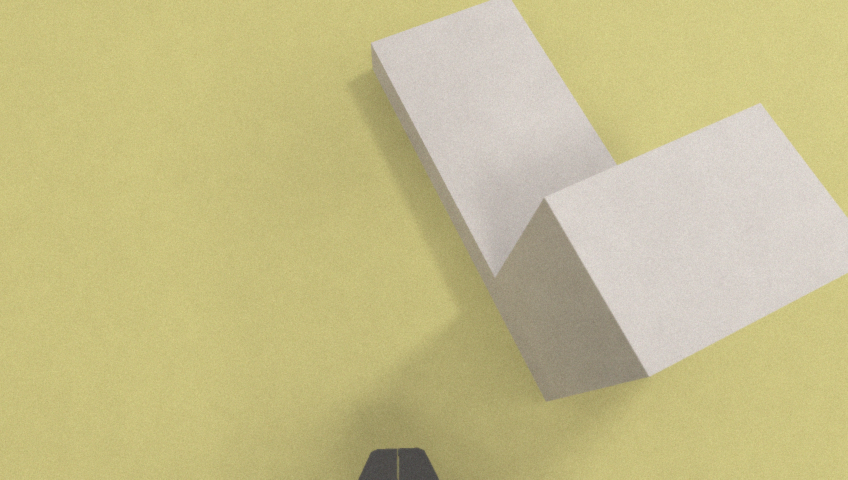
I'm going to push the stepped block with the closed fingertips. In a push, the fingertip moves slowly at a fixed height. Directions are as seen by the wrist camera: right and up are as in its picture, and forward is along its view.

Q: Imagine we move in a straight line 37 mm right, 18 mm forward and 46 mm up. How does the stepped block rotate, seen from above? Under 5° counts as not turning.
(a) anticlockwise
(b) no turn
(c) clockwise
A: b
